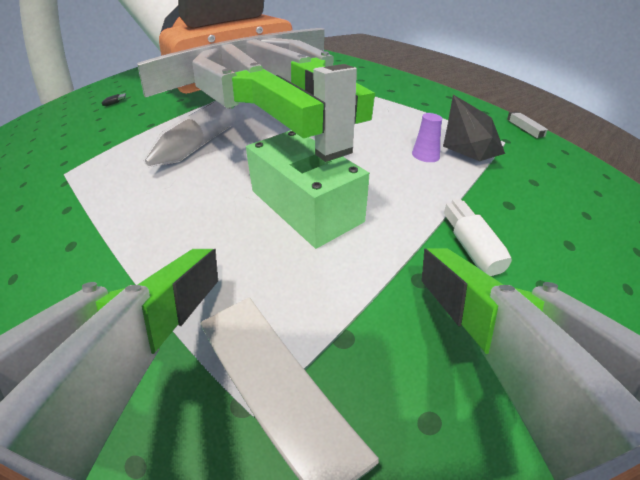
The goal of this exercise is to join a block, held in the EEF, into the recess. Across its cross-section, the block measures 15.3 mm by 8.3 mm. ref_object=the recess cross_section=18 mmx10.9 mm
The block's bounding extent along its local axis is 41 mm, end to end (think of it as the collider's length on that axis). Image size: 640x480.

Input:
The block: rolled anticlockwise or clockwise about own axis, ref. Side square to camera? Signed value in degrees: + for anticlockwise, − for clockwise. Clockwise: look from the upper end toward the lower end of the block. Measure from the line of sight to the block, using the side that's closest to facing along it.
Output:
35.5
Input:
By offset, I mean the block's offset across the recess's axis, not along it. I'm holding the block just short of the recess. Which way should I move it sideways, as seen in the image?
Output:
Left.
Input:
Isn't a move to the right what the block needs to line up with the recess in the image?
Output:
No
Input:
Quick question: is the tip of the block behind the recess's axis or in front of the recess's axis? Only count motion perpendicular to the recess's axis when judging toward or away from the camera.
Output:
in front
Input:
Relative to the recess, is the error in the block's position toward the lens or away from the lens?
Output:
Toward the lens
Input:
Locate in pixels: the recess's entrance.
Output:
(310, 162)
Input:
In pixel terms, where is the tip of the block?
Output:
(334, 154)
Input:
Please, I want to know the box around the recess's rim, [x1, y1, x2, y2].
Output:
[288, 153, 332, 173]
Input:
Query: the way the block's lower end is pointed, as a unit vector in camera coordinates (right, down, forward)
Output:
[0.01, 0.73, 0.69]
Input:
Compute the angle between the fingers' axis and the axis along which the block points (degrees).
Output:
86.3
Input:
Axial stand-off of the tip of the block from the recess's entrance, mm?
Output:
7.4 mm
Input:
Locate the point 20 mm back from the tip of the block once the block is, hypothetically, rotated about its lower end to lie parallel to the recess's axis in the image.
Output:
(334, 114)
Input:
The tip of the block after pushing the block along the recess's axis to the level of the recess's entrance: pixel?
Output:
(333, 168)
